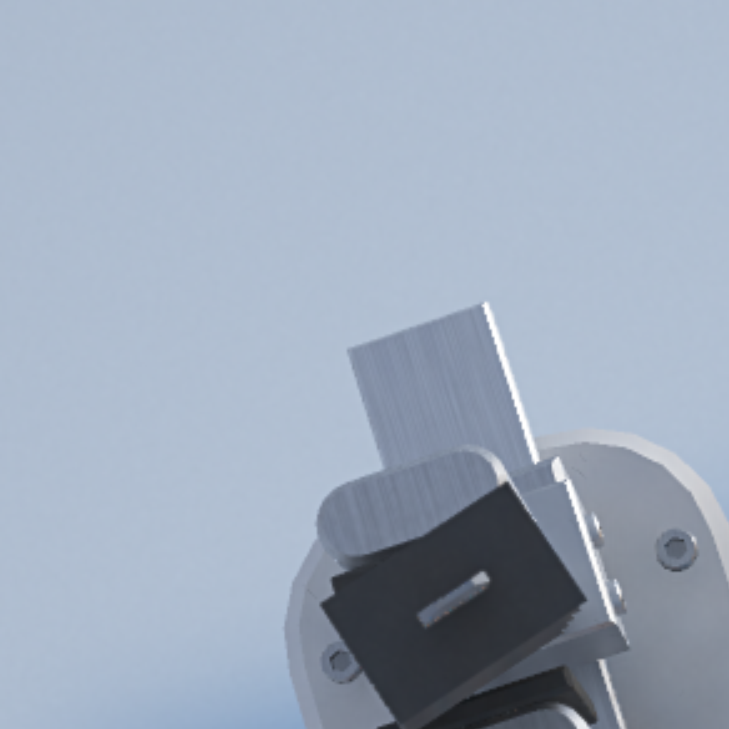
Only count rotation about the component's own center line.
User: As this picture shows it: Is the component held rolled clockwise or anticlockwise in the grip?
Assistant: Anticlockwise
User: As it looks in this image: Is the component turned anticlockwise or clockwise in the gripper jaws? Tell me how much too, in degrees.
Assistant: Anticlockwise, 17°
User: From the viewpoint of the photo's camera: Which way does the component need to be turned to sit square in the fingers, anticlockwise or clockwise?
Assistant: Clockwise
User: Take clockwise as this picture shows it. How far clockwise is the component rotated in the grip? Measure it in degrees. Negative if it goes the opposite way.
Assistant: -17
